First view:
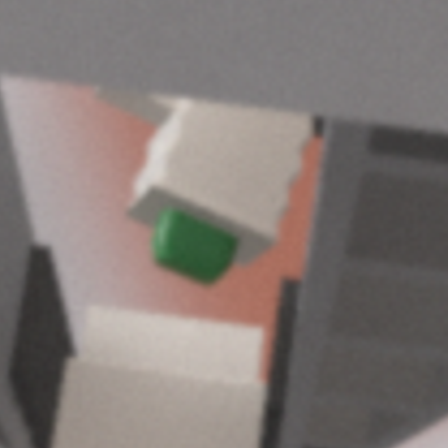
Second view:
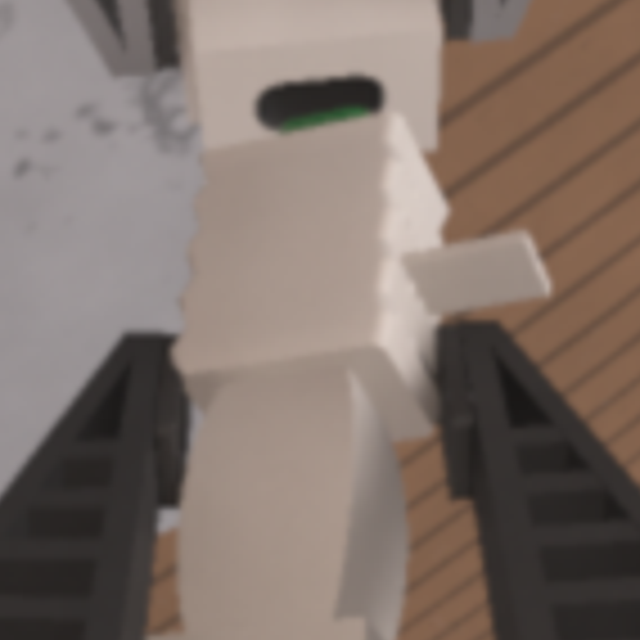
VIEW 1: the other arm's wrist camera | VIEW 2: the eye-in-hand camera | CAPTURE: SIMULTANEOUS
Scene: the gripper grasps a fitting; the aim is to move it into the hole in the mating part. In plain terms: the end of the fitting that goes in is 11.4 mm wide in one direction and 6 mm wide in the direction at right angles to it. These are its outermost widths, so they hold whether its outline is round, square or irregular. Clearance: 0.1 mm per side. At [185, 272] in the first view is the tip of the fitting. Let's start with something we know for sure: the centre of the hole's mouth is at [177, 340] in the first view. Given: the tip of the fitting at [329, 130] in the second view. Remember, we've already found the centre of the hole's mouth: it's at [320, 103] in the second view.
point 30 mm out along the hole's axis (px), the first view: [208, 138]
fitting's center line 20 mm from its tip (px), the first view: [230, 138]
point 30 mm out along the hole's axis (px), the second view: [359, 366]
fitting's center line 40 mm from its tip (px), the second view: [297, 520]
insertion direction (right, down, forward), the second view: [-0.07, -0.70, 0.71]
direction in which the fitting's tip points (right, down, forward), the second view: [0.11, -0.69, 0.72]
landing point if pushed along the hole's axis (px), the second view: [319, 67]
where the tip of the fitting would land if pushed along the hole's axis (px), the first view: [176, 327]

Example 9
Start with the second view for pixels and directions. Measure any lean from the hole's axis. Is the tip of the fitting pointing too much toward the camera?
No

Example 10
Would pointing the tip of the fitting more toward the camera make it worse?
No

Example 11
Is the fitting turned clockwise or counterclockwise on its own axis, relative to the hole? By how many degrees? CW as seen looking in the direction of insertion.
counterclockwise, 19.3°

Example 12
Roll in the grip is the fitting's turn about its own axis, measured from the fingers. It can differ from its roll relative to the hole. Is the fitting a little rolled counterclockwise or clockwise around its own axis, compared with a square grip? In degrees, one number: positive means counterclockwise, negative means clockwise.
19.7

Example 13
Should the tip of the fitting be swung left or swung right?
It should be swung left.

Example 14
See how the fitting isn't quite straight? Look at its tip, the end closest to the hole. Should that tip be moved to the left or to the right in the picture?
Left

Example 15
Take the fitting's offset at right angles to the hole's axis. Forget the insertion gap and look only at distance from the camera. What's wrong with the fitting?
Too close to the camera.
